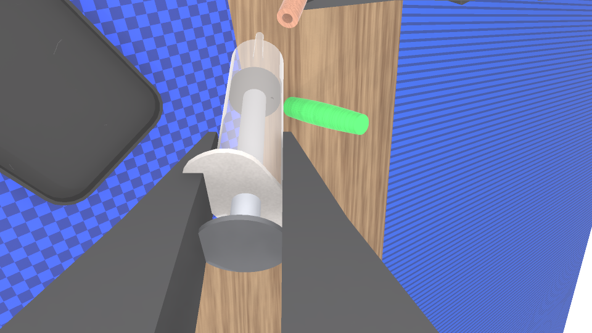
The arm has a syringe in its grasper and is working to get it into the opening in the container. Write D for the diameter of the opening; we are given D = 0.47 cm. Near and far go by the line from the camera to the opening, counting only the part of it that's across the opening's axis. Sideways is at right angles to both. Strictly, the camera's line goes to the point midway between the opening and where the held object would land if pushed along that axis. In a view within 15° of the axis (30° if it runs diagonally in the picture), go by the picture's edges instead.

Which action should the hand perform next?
Tilt the syringe's tail end 11.1° left and 14.2° farther from the camera, pivoting on its tip. Move the syringe 7.5 mm right and 9.5 mm closer to the camera. Then guide it straight in.

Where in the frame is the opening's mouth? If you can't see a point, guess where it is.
(287, 18)

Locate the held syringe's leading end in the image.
(259, 35)

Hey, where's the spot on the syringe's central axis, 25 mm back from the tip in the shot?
(257, 68)

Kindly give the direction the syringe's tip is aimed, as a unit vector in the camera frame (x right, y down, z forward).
[-0.02, -0.73, 0.68]

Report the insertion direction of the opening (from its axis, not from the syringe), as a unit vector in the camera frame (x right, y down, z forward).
[0.26, -0.79, 0.55]

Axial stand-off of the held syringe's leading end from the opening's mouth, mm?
6.9 mm

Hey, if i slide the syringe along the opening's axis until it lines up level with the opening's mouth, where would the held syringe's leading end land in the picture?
(264, 25)
